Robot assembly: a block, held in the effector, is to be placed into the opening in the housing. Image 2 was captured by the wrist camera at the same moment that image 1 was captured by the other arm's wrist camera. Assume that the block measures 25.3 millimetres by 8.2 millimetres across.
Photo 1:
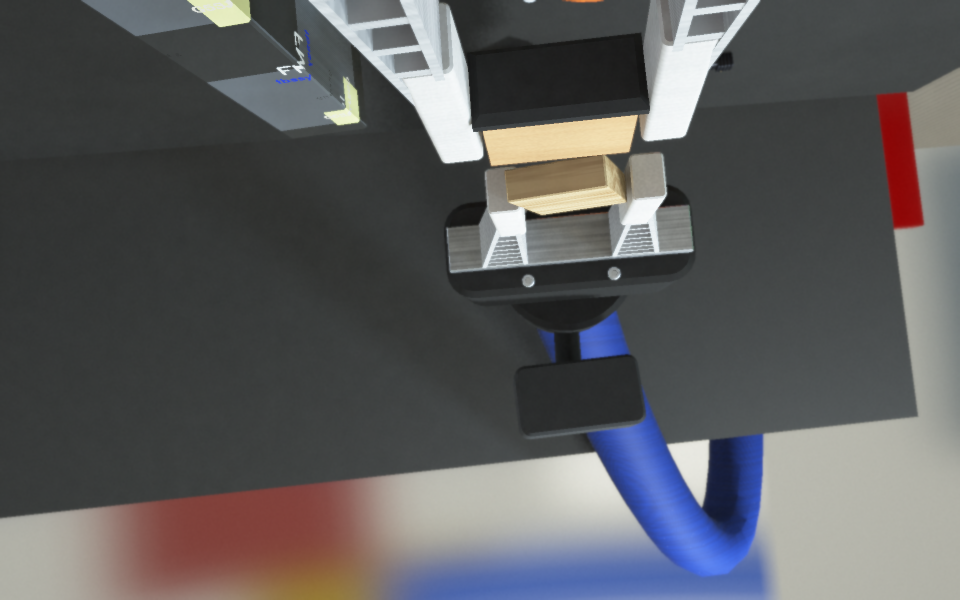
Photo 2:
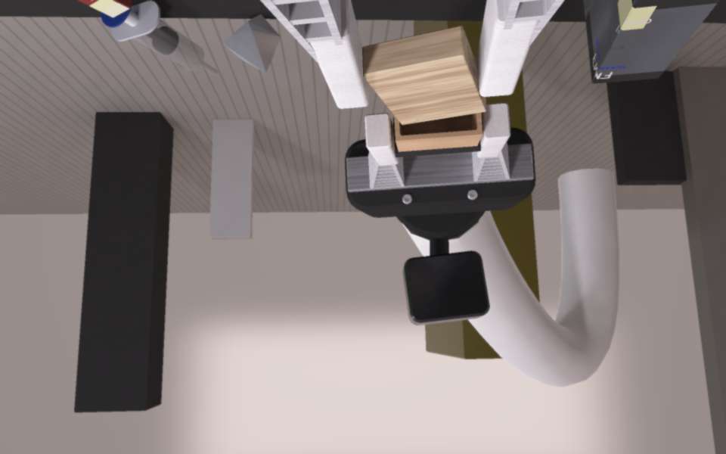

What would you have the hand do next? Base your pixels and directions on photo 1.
Swing the block's back end 13° left and 11° toward the camera, pivoting on its leading end. Move the block 0.8 mm right and 1.7 mm away from the camera. Then guide it straight in.
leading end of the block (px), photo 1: [554, 178]
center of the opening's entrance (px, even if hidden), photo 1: [557, 132]
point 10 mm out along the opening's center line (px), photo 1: [557, 149]
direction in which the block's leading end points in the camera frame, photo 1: [-0.33, 0.01, -0.94]
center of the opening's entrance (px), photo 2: [437, 120]
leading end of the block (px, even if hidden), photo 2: [442, 105]
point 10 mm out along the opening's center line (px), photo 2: [438, 112]
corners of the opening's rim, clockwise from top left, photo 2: [398, 110], [475, 103], [477, 129], [400, 135]
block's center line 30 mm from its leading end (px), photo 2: [415, 57]
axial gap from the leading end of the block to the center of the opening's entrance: 24.2 mm
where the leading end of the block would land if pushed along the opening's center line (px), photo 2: [440, 124]
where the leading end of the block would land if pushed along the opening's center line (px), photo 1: [553, 140]
